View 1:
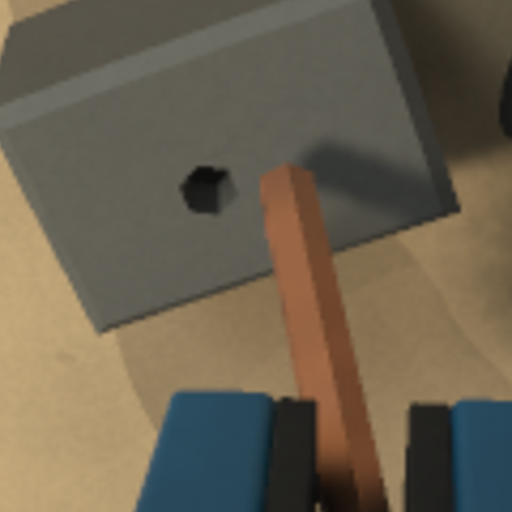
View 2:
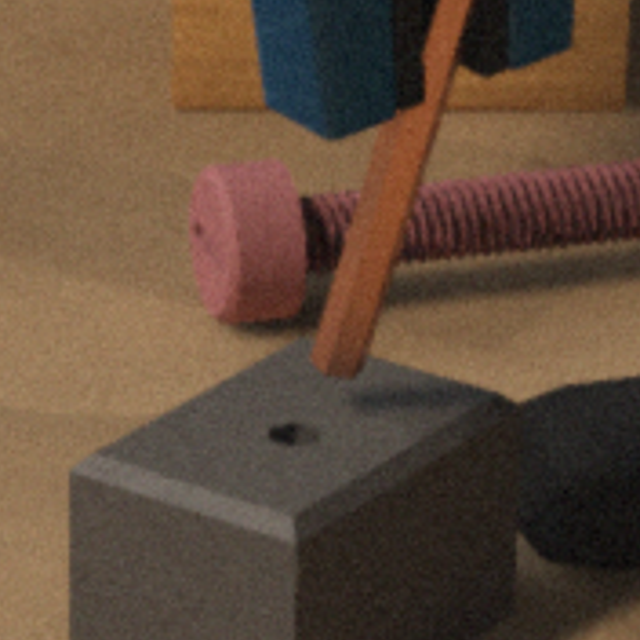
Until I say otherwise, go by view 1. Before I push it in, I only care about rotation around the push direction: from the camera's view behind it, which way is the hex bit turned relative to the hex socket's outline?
Clockwise
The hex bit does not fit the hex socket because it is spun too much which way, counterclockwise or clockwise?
clockwise
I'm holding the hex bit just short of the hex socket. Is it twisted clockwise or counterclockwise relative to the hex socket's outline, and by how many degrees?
Clockwise, 19.6 degrees.
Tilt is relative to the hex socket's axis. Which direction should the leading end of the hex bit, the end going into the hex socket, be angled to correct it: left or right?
right
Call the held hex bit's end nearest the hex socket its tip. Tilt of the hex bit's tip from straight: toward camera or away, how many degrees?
Toward, 15.7°
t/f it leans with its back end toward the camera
false
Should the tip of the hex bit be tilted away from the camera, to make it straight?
Yes
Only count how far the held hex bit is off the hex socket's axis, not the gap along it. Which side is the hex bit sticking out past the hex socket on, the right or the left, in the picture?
right
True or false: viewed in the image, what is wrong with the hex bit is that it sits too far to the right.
True
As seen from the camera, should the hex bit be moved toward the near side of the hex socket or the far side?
far
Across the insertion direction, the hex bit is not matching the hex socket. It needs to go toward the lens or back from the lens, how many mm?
Back from the lens, 2 mm.
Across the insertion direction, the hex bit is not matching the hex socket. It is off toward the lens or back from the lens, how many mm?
Toward the lens, 2 mm.
